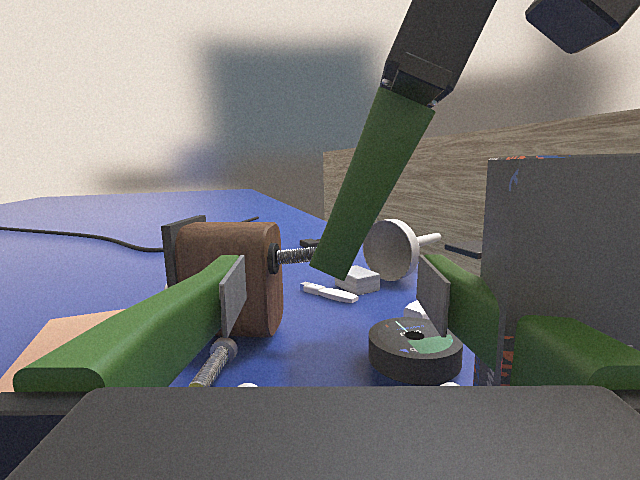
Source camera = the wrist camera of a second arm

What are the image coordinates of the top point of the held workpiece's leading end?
(278, 250)
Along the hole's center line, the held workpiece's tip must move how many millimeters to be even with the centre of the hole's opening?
1 mm
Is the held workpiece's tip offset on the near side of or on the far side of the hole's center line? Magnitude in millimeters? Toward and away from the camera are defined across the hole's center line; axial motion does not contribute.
Far side, 2 mm
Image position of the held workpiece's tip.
(278, 257)
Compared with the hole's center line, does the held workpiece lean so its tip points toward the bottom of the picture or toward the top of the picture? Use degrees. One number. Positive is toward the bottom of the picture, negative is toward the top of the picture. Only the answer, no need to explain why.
5.9
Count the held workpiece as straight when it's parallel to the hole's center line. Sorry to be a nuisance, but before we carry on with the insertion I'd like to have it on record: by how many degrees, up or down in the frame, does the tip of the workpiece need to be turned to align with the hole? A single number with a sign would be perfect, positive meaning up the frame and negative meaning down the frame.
+5.9°
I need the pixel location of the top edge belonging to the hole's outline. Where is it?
(276, 249)
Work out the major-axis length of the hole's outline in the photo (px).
18 px
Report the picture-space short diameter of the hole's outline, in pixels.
4 px
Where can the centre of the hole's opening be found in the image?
(276, 258)
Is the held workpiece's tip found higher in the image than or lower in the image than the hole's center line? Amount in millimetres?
0 mm
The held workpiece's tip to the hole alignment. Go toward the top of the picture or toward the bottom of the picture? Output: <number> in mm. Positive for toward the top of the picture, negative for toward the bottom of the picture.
0
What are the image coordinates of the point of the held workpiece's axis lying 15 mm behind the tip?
(305, 255)
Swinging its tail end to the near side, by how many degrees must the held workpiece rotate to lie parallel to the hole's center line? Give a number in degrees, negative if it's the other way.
-6.4
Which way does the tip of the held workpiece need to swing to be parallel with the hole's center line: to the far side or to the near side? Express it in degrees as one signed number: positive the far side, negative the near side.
-6.4
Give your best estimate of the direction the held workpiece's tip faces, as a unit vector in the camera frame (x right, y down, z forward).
[-0.97, 0.10, 0.24]
